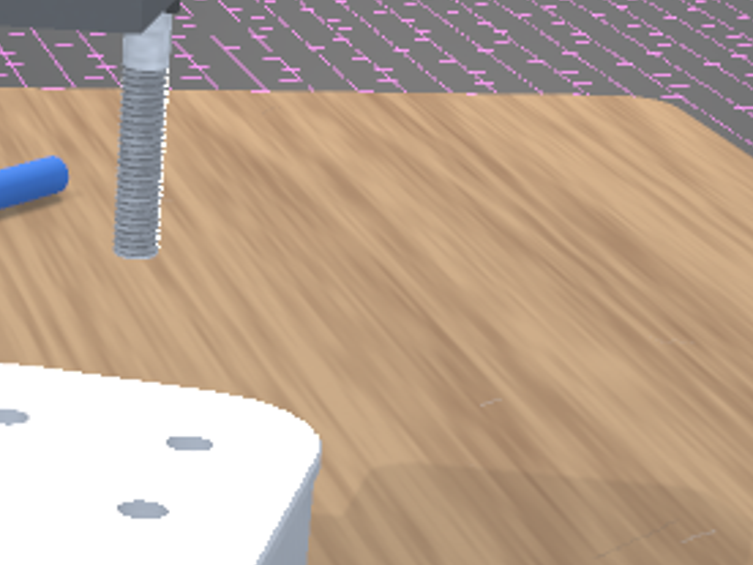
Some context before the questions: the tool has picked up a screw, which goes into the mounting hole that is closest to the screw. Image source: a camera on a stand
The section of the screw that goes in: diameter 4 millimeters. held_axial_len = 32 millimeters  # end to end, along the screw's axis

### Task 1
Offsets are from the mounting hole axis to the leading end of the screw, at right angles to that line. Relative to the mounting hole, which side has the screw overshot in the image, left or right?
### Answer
Left
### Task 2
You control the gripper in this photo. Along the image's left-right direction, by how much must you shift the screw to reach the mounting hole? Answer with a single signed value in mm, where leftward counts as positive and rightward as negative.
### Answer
-2 mm
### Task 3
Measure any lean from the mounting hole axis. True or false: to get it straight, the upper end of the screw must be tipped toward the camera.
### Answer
False
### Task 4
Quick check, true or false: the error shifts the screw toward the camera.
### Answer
True
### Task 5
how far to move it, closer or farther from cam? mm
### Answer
farther, 2 mm
